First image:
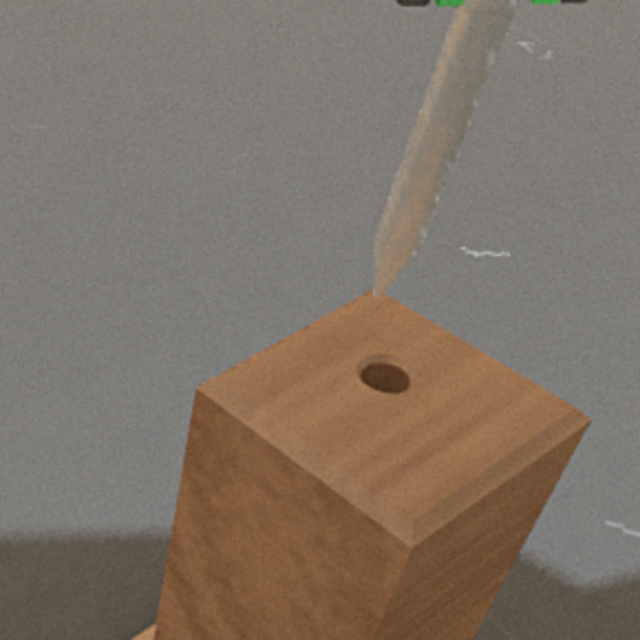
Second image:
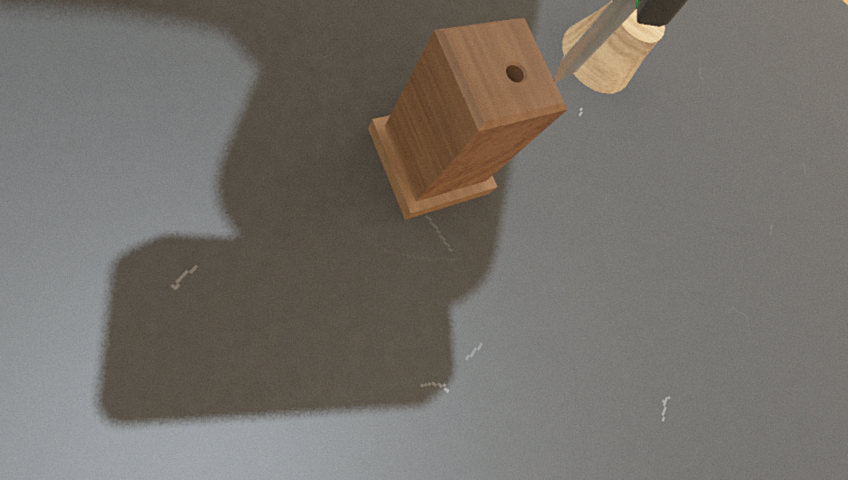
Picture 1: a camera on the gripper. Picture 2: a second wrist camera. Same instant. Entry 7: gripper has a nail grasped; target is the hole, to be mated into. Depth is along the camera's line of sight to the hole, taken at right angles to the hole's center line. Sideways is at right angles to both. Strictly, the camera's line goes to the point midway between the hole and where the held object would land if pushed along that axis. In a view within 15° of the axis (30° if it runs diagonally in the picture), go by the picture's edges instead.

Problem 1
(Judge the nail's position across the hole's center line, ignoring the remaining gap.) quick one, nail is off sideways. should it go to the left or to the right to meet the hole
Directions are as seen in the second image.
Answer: to the left

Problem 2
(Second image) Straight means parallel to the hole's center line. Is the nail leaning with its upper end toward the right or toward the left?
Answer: Its upper end is leaning toward the left.

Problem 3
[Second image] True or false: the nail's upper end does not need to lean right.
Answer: false

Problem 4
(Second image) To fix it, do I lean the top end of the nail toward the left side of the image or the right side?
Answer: Right side

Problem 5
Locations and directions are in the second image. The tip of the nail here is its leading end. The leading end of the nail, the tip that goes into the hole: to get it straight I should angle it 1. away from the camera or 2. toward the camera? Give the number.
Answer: 2

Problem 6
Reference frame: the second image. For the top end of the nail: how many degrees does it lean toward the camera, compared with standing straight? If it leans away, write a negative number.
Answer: +3°
